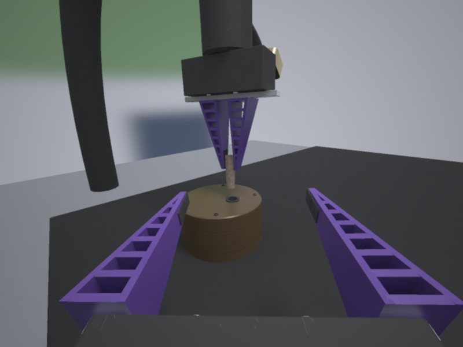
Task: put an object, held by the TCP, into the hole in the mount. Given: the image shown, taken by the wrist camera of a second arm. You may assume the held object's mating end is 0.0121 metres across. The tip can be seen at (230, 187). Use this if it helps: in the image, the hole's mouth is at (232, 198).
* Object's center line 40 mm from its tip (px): (230, 157)
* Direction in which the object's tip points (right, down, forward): [0.01, 0.97, 0.24]
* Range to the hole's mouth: 27.4 cm
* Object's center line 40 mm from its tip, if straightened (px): (229, 158)
